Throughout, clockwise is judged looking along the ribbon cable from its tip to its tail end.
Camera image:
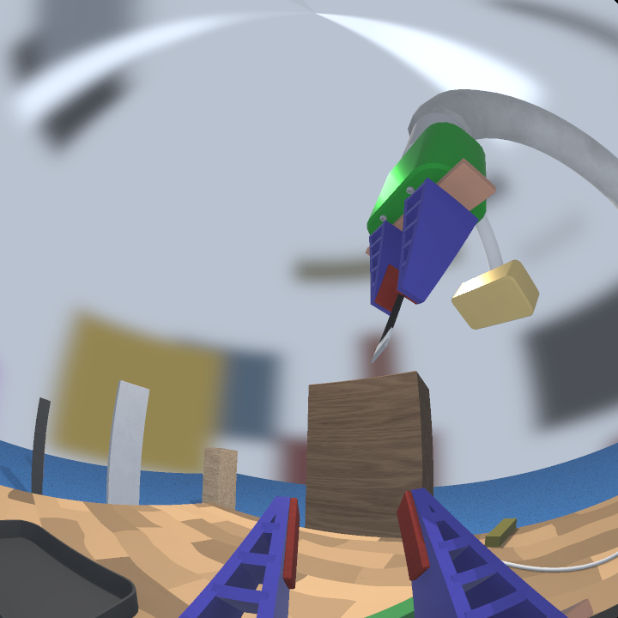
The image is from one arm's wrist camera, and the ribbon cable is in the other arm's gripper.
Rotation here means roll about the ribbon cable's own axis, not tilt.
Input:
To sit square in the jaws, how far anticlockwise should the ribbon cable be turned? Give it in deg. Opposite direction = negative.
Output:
-18

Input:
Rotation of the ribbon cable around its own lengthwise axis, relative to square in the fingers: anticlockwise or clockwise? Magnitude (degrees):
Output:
anticlockwise, 18°
